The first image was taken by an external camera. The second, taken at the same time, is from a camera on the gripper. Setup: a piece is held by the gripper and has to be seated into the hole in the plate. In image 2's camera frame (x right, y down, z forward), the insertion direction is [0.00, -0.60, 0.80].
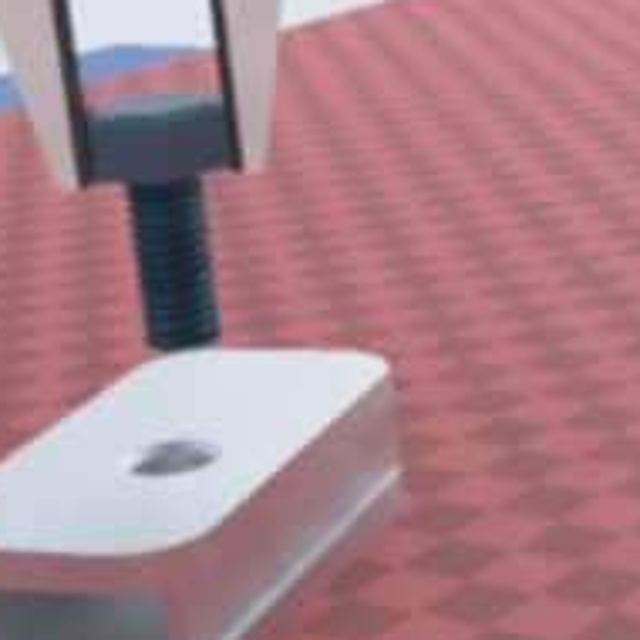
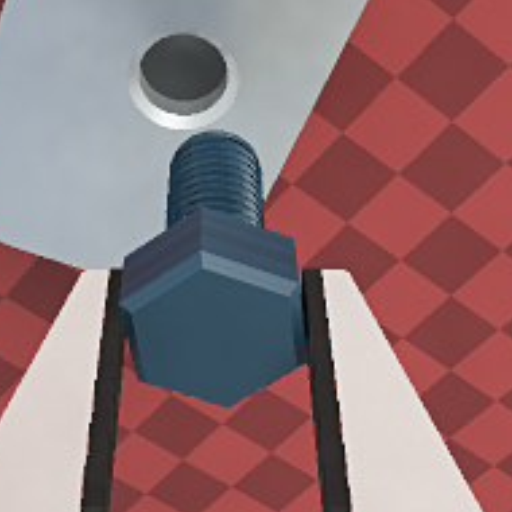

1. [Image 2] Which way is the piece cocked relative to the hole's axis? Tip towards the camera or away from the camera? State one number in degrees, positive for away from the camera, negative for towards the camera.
0
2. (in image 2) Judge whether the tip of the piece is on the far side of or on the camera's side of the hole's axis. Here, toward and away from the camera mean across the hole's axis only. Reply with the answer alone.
far side
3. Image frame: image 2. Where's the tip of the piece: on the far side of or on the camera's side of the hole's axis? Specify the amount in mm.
3 mm to the far side
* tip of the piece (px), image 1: [184, 341]
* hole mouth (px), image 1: [171, 457]
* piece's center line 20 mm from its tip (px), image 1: [166, 206]
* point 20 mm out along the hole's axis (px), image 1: [153, 328]
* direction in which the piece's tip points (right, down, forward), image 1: [0.09, 0.94, 0.32]
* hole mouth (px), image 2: [183, 80]
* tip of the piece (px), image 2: [215, 168]
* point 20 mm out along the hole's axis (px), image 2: [179, 152]
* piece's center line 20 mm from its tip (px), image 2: [215, 258]
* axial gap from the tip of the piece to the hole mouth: 19 mm
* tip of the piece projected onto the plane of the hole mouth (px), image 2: [215, 101]
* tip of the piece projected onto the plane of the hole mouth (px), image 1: [200, 461]
